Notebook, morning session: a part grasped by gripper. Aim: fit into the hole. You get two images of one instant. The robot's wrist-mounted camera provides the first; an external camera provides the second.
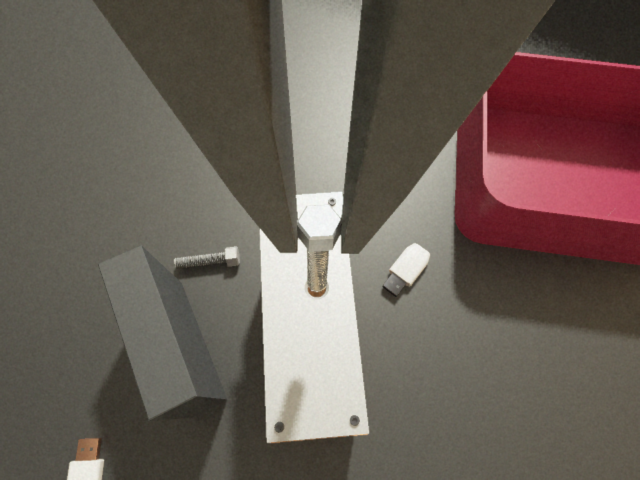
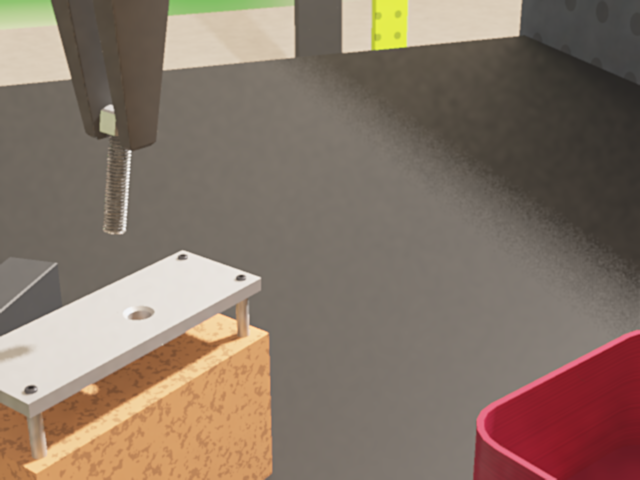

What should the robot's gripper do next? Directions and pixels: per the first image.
Swing the part's back end 9° down in the image, pivoting on its lower end. Shift the part 8.0 mm up in the image. Then push it straight in.
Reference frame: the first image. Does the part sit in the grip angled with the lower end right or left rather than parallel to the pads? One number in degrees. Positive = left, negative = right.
1
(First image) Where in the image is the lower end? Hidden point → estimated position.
x=317, y=282
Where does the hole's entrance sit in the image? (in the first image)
x=316, y=287
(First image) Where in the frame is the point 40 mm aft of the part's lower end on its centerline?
x=319, y=227
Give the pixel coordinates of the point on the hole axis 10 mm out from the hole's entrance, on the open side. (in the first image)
x=316, y=281
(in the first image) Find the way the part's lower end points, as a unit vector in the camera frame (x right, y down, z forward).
[-0.02, 0.52, 0.86]
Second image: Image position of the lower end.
x=114, y=230
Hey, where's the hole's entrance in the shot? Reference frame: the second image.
x=139, y=313
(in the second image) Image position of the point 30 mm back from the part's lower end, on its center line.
x=119, y=148
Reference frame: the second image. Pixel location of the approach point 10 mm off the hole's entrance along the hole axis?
x=137, y=288
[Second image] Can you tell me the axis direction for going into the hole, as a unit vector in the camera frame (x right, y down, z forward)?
[0.00, 0.91, 0.41]
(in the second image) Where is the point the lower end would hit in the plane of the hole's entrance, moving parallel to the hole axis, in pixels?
x=122, y=320
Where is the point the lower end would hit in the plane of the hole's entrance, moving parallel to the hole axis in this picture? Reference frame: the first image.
x=317, y=304
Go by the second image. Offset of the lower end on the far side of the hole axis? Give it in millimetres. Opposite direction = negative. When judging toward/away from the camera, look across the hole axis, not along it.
-4.9
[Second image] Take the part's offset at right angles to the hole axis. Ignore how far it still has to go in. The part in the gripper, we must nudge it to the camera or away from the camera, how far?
Away from the camera, 4.9 mm.
